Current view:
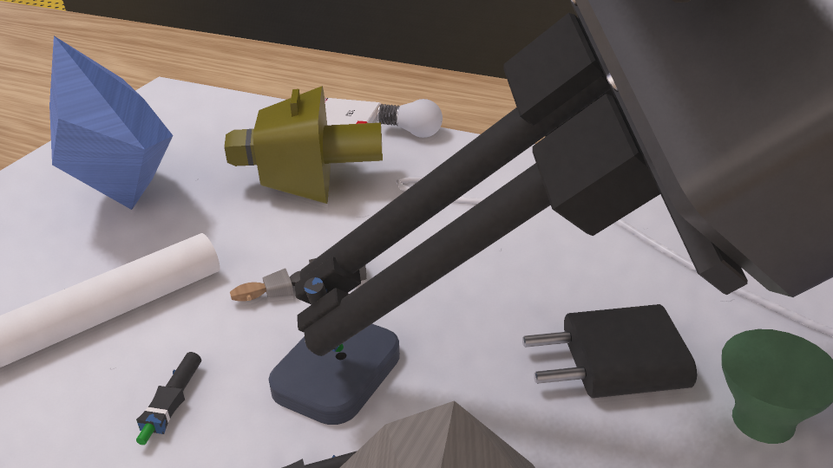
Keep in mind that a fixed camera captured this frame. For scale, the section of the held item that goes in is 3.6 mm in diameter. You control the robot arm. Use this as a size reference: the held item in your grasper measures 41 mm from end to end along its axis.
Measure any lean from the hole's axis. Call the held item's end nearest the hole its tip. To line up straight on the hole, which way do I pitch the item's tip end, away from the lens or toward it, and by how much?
Toward the lens, 16°

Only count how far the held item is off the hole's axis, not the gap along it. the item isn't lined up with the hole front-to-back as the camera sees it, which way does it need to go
back, away from the camera

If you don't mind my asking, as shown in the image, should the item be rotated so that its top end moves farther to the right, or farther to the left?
Its top end should move 8° farther to the right.
